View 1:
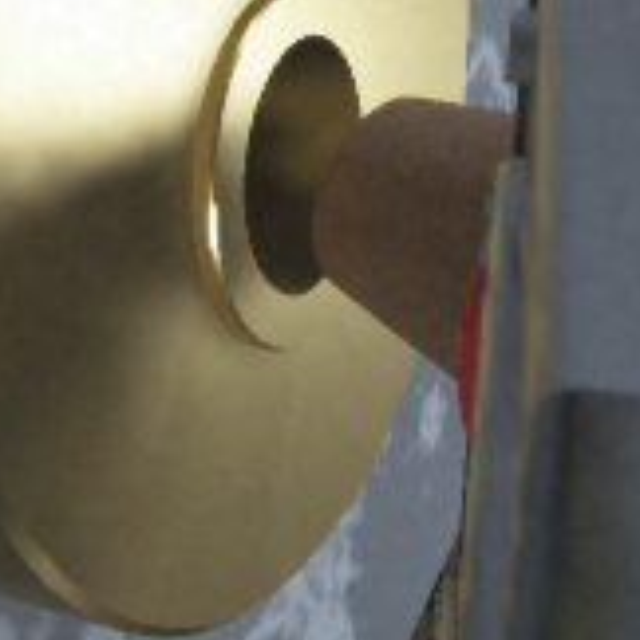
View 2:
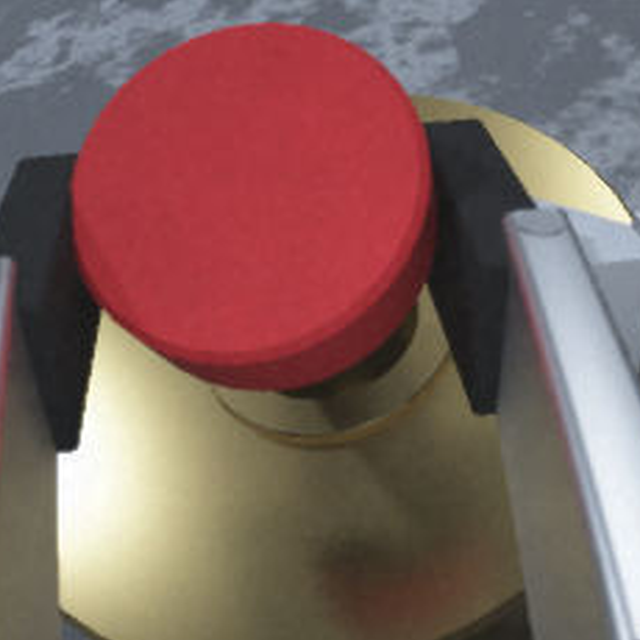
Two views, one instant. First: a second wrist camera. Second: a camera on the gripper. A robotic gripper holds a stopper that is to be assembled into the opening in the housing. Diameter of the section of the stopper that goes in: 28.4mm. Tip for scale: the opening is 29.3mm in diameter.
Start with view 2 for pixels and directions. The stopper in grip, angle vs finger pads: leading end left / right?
Right
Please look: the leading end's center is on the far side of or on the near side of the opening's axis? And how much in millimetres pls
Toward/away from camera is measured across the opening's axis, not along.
Near side, 3.7 mm
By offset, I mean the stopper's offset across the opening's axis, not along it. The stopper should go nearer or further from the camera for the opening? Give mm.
Further, 3.7 mm.
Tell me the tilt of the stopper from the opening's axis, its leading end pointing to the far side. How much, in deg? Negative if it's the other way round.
21
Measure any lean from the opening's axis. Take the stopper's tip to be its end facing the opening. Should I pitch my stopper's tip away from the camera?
No.
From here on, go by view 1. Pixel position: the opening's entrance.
(308, 165)
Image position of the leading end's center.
(388, 196)
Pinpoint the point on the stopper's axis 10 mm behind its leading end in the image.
(460, 227)
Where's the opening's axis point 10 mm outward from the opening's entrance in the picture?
(391, 173)
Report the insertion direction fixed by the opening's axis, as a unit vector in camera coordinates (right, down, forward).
[-0.97, -0.12, 0.22]
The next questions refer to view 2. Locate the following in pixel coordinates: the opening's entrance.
(326, 320)
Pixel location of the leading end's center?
(311, 294)
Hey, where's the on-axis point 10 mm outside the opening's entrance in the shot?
(310, 280)
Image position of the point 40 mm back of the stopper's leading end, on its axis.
(239, 178)
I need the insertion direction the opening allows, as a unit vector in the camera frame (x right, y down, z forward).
[0.27, 0.70, 0.66]
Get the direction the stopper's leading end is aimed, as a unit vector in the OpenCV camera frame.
[0.22, 0.40, 0.89]
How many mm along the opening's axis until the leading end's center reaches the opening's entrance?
11.1 mm
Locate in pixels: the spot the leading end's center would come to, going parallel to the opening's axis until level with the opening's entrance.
(329, 339)
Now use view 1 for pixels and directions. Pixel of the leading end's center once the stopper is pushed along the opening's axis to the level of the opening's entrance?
(294, 186)
